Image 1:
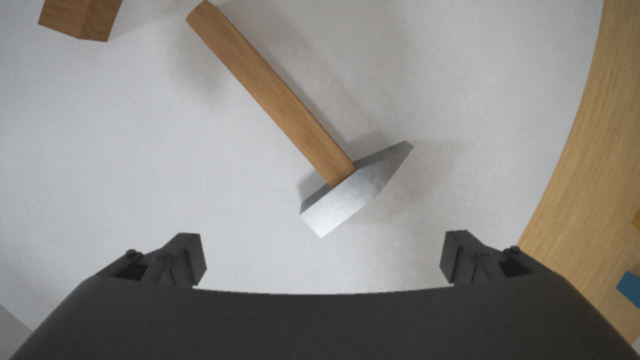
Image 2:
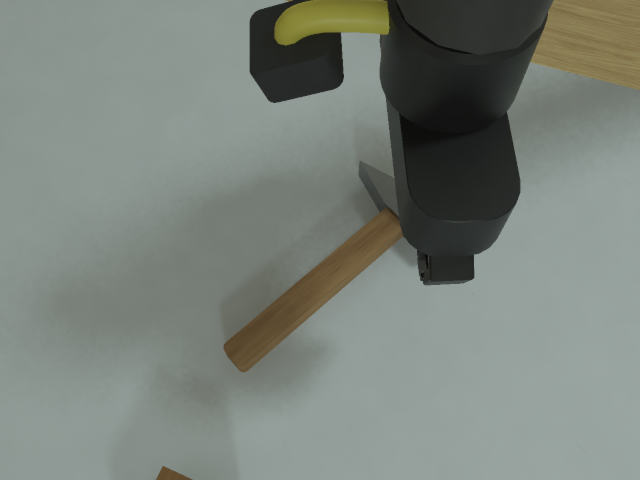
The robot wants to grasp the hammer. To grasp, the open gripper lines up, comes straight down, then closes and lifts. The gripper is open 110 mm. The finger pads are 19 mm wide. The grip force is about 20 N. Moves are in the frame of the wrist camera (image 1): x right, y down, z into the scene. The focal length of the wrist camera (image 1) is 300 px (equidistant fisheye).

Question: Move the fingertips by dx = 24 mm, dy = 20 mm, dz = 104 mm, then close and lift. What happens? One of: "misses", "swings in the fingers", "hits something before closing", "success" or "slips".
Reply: misses

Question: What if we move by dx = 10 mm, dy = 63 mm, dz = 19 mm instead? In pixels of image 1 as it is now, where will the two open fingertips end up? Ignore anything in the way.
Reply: (243, 350) and (434, 345)

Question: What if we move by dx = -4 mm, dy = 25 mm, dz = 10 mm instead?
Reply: (207, 293) and (423, 292)
